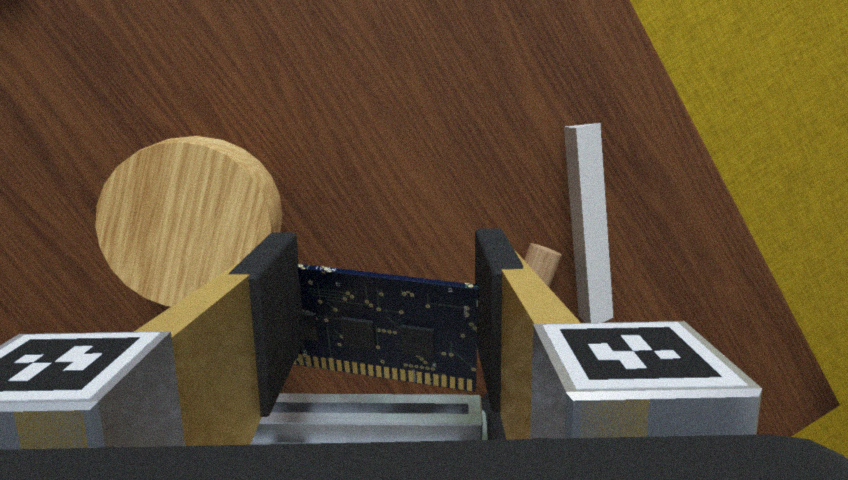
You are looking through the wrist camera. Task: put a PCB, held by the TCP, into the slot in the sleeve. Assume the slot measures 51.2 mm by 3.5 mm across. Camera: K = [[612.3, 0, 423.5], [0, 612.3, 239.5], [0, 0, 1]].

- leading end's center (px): (375, 375)
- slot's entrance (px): (367, 407)
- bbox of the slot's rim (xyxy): [265, 402, 468, 413]
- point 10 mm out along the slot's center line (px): (364, 379)
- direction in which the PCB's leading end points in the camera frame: [0.02, 0.85, 0.53]
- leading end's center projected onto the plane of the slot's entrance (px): (377, 408)

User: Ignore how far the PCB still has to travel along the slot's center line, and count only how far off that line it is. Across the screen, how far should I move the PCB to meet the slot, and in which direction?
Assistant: 2.6 mm to the left

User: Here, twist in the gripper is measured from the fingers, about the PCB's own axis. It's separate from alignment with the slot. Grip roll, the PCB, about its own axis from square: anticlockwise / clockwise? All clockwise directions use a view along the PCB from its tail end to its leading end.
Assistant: clockwise

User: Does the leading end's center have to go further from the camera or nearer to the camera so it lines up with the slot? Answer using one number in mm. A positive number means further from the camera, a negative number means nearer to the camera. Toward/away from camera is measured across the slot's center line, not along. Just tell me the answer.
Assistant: 0.4

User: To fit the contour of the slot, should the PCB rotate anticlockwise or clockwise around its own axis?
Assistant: anticlockwise

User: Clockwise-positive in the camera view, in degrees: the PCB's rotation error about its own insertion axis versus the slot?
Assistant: 12°
